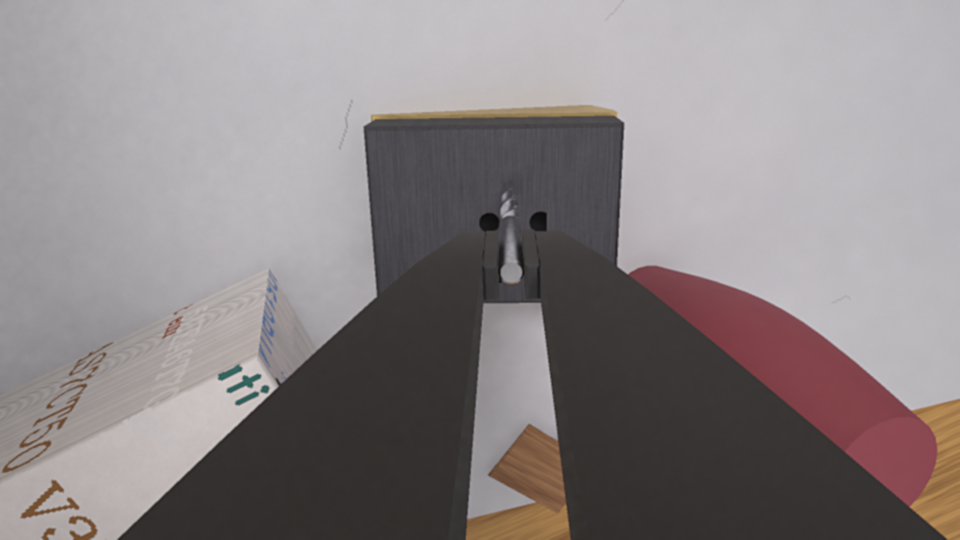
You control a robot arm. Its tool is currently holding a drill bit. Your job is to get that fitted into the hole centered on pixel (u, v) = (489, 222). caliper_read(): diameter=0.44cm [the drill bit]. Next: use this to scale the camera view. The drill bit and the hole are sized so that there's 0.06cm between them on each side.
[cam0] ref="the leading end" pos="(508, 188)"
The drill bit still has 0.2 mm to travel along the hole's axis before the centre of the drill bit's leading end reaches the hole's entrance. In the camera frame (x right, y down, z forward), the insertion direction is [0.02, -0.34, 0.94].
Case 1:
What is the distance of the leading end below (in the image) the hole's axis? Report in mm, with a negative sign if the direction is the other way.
-9
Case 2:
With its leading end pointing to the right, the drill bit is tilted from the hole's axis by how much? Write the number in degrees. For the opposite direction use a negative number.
0
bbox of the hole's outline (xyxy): [478, 212, 499, 232]
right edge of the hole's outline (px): (500, 222)
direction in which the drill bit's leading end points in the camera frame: [0.02, -0.33, 0.94]
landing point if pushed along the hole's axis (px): (508, 188)
